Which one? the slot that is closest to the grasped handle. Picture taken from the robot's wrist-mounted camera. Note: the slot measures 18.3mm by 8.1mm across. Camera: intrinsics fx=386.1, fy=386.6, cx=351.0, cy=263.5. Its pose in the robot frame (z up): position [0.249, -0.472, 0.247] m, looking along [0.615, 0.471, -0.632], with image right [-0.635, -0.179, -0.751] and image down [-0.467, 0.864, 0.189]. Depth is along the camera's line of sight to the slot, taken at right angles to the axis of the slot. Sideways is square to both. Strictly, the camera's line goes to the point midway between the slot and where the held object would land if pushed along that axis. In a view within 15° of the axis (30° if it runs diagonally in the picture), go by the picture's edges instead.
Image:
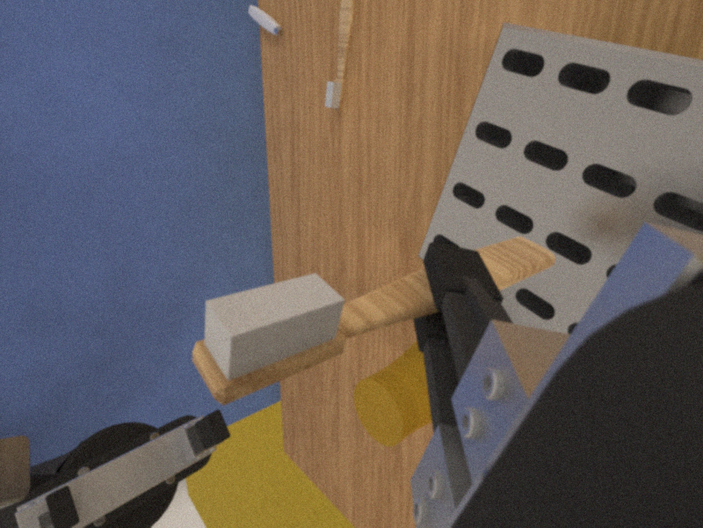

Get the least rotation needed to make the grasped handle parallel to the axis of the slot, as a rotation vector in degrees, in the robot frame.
[0, 0, 0]
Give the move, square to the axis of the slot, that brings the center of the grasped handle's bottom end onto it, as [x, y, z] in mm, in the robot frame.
[-1.6, 3.3, 0.0]
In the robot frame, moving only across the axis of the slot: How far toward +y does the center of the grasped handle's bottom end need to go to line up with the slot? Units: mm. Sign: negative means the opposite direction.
3.3
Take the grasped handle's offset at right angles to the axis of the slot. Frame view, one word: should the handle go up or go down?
down
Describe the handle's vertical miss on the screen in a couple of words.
Too far up
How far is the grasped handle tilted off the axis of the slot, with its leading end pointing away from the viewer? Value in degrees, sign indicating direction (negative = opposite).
0
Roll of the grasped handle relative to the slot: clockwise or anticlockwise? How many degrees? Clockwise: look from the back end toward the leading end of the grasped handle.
1 degree anticlockwise
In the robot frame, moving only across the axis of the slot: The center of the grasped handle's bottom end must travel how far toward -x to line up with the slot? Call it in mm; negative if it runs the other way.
1.6
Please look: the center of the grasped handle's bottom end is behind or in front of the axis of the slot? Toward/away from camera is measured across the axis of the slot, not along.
In front
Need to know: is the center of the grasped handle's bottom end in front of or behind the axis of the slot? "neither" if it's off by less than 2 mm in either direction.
neither
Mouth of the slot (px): (567, 248)
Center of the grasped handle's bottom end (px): (537, 250)
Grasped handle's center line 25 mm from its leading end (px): (502, 263)
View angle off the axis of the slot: 22 degrees
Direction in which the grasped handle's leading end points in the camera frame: [0.75, -0.19, 0.63]
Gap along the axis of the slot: 26.5 mm
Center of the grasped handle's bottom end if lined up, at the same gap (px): (538, 260)
